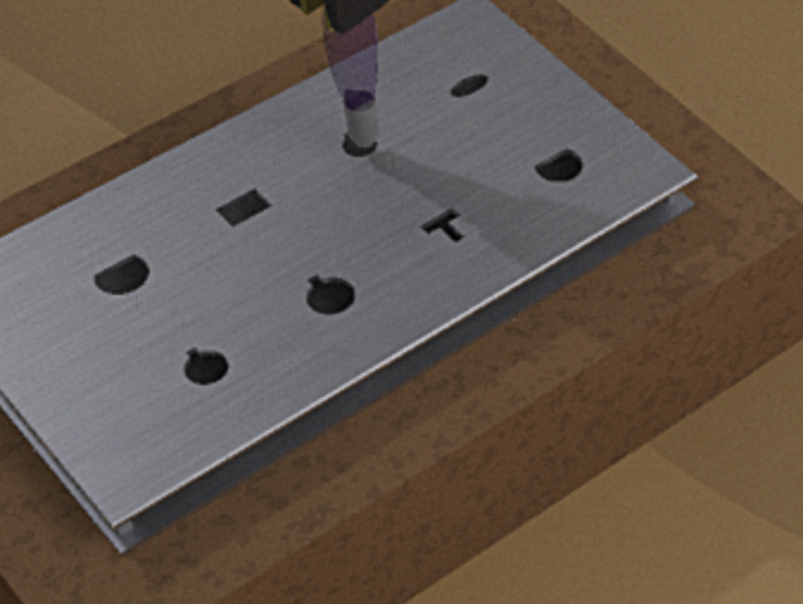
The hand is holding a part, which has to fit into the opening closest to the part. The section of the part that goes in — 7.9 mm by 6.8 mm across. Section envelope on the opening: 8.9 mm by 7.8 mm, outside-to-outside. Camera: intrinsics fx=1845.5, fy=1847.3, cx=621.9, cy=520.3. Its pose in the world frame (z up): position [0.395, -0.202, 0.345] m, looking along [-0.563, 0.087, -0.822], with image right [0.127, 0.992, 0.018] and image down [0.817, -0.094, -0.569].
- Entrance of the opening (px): (359, 144)
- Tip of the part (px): (364, 142)
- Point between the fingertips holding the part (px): (343, 4)
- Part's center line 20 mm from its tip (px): (355, 72)
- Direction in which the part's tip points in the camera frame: [-0.02, 0.57, 0.82]
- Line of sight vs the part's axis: 47°
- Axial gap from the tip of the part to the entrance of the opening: 3 mm
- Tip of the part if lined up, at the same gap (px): (358, 135)
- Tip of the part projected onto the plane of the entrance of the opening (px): (366, 151)
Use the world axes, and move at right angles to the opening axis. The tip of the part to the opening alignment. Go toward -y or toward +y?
-y
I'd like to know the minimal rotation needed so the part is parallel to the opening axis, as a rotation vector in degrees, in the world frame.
[0, 0, 0]
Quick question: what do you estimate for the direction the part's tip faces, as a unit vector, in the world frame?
[0.00, 0.00, -1.00]
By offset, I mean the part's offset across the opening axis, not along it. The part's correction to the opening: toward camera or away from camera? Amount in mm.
Away from camera, 2 mm.
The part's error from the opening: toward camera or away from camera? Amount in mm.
Toward camera, 2 mm.
